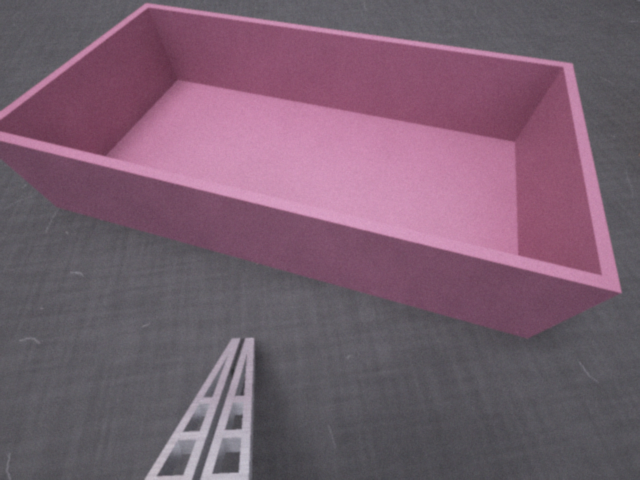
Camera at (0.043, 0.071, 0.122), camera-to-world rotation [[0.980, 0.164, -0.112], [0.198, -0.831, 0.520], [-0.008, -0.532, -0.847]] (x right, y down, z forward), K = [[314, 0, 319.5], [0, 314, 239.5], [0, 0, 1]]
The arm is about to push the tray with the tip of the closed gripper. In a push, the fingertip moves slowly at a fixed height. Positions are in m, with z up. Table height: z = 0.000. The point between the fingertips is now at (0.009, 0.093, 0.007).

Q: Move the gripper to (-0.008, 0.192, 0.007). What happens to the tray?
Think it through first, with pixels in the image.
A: The push goes from (243, 343) to (272, 149).
In the image, it goes mostly up.
The center of mass is at (301, 151). Projected to the push's height, it's at (302, 163).
The push's line passes left of the center of mass.
Pushing up, left of the center of mass, turns it clockwise.
Answer: It slides, and turns clockwise by about 20° (seen from above).

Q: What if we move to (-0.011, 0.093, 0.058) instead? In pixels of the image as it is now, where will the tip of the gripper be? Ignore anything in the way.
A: (110, 268)

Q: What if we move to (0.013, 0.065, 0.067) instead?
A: (122, 437)

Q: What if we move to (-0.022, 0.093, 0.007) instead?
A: (163, 326)
